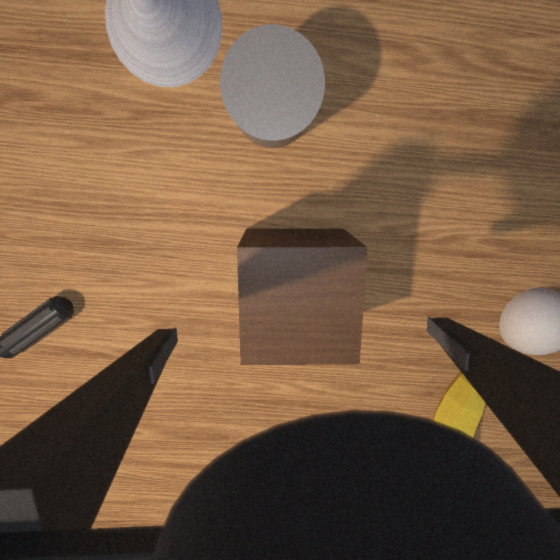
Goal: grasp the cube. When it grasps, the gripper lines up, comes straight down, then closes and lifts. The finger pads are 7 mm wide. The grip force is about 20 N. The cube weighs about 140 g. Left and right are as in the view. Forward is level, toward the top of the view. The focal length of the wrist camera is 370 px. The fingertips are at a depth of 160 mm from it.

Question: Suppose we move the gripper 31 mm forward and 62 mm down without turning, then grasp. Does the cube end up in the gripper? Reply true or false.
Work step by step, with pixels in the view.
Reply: Open fingertips: (201, 237) and (390, 230)
Their height above the table: 24 mm
Way in: clear.
The fingers overlap it by 38 mm from their tips.
Width at the pads: 61 mm
Once gripped, the pads press on it head-on.
Weight: about 140 g
Center of mass: (297, 289), 31 mm horizontally from the middle of where it's gripped
The pads can hold that.
Answer: true
